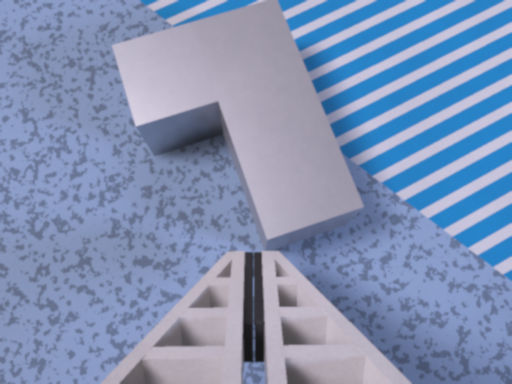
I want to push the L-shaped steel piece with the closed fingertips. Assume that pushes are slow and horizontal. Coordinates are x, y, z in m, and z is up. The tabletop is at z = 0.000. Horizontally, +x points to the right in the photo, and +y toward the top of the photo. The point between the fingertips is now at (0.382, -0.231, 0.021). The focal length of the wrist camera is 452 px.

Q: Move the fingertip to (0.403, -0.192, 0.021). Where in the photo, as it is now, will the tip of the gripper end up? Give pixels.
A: (324, 140)

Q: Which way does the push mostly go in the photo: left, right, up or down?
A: up

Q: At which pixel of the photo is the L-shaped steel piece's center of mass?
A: (244, 117)

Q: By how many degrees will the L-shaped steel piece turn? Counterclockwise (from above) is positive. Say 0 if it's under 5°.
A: 34
